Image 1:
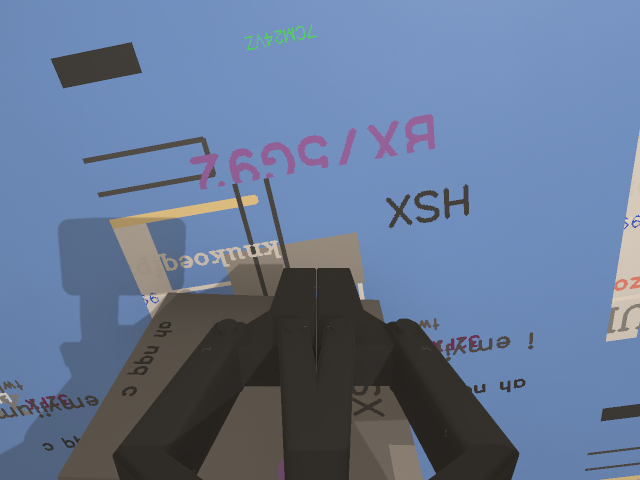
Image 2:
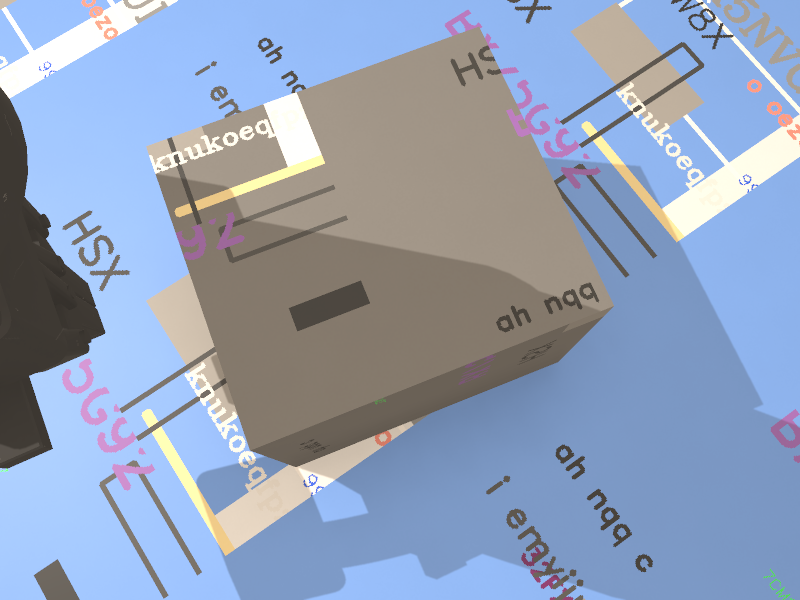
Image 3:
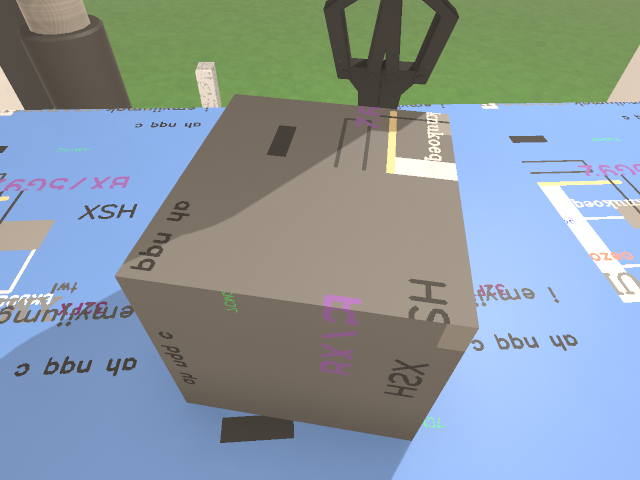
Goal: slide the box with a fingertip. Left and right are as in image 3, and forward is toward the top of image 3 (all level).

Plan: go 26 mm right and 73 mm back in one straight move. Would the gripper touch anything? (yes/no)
yes
